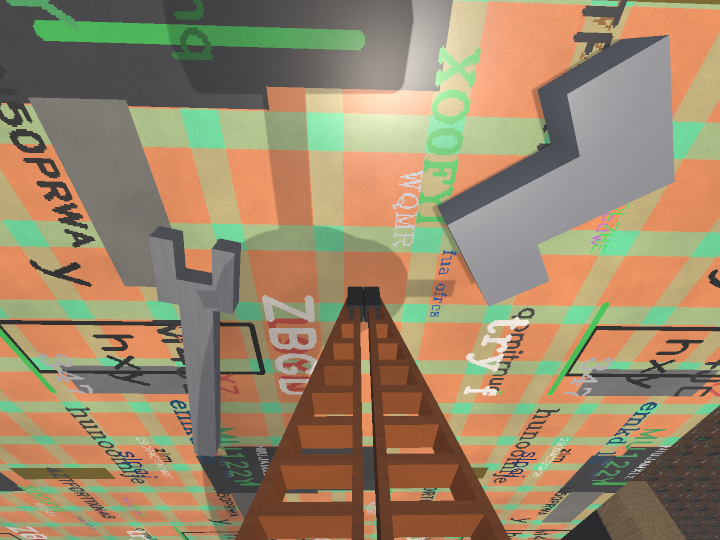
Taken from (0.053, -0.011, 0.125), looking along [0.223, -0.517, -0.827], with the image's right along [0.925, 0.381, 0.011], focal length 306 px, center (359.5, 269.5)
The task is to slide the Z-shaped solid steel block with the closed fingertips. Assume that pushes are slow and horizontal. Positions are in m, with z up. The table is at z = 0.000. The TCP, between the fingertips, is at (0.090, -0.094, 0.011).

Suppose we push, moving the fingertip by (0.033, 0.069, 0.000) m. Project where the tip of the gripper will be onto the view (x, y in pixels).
(514, 187)

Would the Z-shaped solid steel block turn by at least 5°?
Yes
